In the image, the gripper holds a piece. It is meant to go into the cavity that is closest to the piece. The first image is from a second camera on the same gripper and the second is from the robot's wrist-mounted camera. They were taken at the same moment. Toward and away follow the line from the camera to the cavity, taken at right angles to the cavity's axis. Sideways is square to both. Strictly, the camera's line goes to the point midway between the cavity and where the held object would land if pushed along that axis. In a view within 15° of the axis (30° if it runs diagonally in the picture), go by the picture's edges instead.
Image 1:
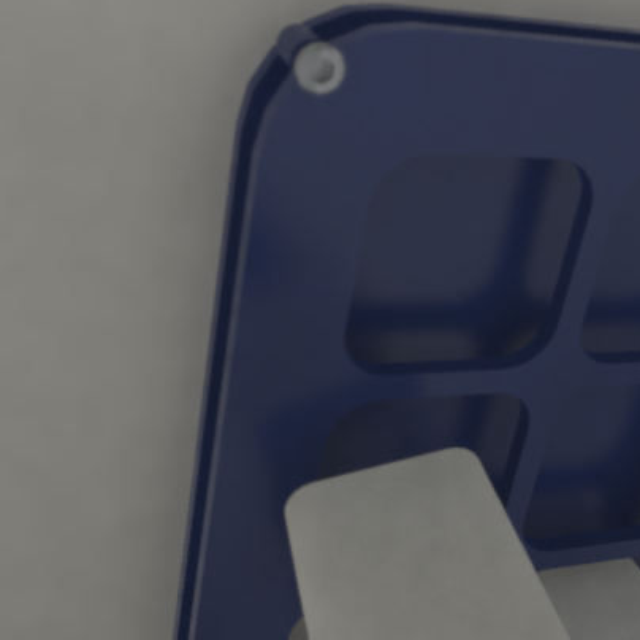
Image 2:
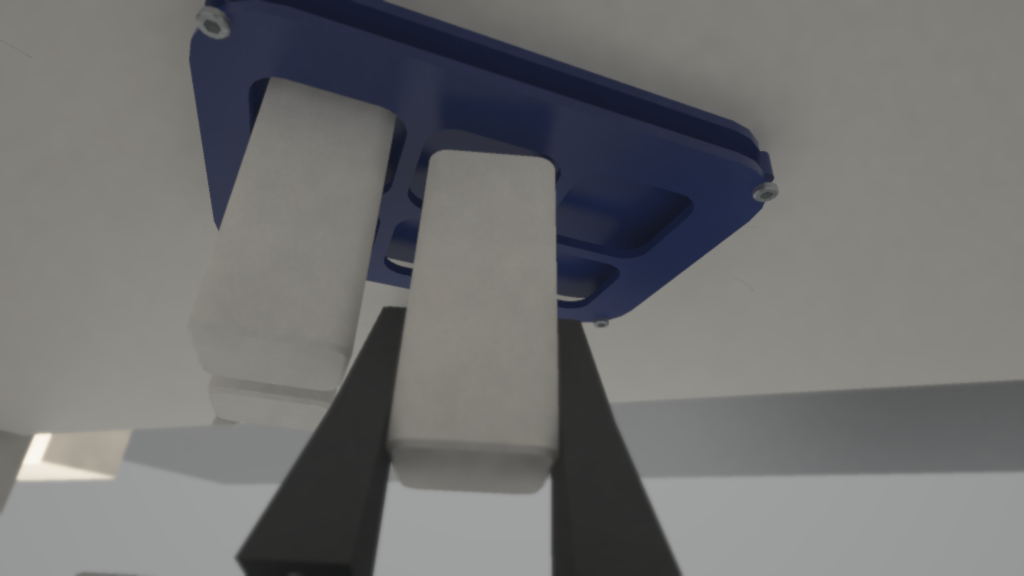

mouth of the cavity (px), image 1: (418, 488)
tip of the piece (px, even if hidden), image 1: (388, 533)
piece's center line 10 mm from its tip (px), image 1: (408, 592)
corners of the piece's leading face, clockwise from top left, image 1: (288, 489), (469, 443), (477, 573), (311, 619)
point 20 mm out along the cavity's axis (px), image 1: (476, 593)
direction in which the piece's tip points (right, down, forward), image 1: [-0.23, -0.41, 0.88]
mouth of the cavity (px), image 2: (481, 185)
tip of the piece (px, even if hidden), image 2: (490, 194)
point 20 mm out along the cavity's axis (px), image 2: (475, 254)
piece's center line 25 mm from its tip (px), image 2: (484, 285)
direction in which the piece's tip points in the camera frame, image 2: [0.03, -0.84, 0.55]
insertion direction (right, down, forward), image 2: [0.04, -0.88, 0.47]
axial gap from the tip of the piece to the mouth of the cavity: 8 mm
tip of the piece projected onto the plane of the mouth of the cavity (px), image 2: (492, 165)
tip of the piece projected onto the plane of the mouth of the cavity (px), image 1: (368, 492)
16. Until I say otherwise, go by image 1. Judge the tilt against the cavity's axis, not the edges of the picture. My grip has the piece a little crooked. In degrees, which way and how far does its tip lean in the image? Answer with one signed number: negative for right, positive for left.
-5°
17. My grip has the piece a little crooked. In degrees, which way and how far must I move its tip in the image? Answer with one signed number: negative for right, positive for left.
5°
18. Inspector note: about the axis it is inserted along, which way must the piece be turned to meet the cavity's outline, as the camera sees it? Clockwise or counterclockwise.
clockwise
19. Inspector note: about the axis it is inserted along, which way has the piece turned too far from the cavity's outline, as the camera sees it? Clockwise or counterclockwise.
counterclockwise
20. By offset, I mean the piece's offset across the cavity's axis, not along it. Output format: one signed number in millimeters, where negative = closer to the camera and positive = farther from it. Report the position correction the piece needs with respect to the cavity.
4
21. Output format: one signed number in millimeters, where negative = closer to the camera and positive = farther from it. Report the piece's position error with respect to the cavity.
-4
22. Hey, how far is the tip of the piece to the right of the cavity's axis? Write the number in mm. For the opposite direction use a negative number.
-7
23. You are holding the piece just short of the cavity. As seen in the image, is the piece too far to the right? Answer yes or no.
No
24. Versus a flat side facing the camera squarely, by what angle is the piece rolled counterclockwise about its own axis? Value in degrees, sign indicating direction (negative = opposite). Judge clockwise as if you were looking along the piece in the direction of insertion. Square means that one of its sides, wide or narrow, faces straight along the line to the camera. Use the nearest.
-9
